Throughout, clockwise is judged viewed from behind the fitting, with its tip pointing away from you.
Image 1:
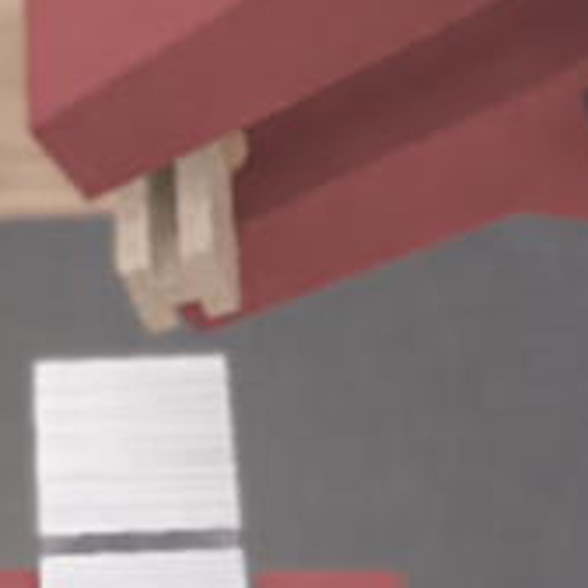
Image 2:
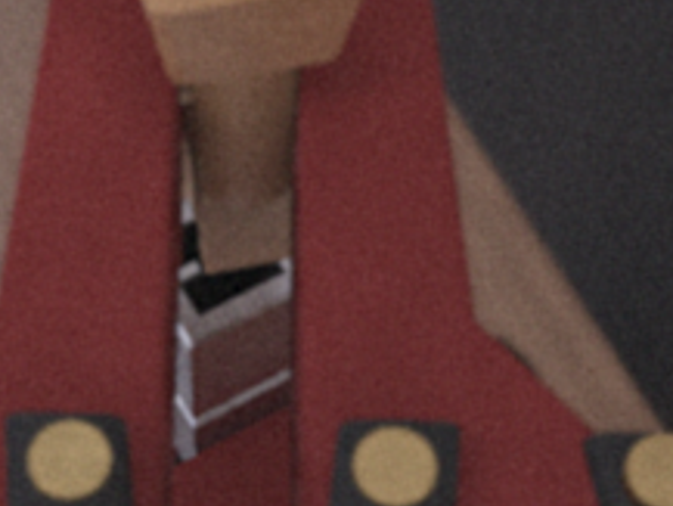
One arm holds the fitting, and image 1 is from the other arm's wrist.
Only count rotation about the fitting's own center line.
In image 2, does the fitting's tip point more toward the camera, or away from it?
away

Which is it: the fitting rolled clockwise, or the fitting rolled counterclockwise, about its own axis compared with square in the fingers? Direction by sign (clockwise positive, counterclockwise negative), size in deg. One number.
-12

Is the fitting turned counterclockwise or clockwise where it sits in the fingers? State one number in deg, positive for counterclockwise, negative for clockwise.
12
